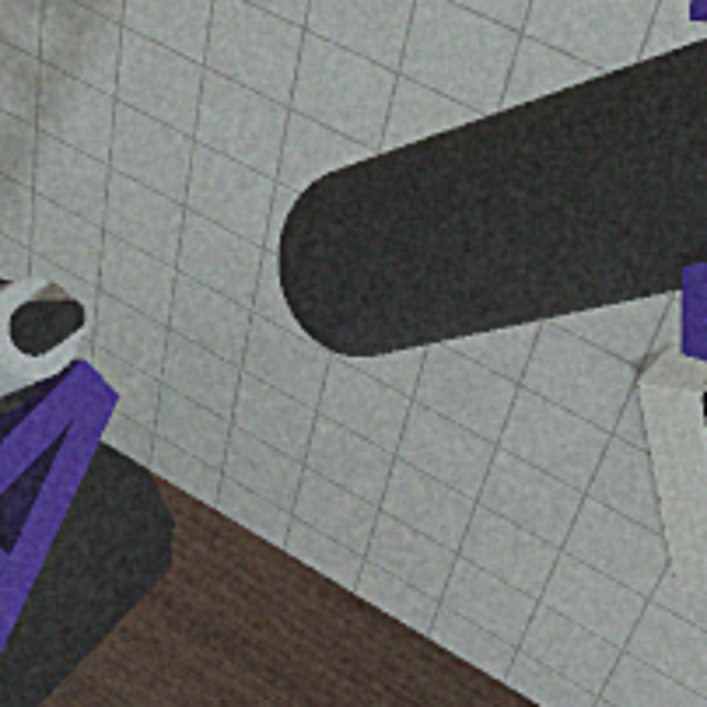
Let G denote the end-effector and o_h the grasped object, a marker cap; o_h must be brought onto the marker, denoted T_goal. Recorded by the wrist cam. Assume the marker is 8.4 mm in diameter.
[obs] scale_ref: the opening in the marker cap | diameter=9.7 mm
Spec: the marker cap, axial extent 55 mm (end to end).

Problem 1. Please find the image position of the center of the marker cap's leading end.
(357, 263)
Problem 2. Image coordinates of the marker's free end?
(69, 315)
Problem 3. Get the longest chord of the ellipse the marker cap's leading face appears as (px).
191 px
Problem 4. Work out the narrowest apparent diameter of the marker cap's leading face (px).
162 px
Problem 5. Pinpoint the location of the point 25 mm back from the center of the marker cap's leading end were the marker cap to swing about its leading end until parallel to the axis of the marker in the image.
(620, 179)
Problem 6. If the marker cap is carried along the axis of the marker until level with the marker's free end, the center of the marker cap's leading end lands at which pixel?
(196, 313)
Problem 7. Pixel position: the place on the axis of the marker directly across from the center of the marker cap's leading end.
(212, 264)
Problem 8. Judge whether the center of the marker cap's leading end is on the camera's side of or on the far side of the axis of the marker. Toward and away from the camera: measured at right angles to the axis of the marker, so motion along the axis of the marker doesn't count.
far side
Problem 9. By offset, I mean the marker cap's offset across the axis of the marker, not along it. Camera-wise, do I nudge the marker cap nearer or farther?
nearer
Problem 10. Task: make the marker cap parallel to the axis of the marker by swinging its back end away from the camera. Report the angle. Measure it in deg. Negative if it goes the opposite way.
-6
